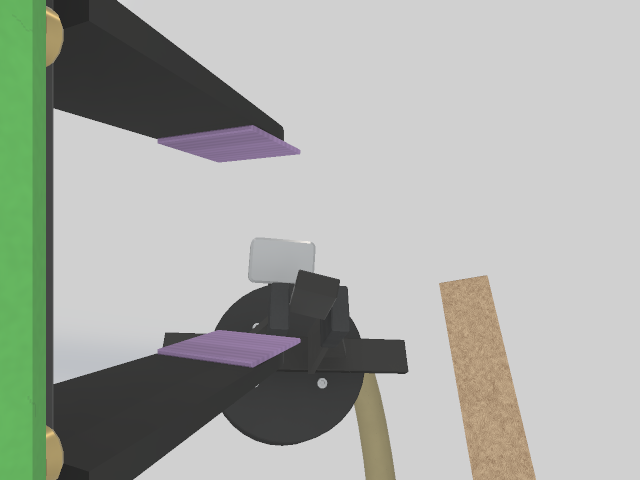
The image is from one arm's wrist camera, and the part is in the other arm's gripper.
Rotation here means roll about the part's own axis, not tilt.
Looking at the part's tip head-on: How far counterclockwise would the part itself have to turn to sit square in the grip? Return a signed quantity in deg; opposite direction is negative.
12
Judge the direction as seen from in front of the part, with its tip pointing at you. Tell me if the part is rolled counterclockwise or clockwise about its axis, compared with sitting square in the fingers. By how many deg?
clockwise, 12°
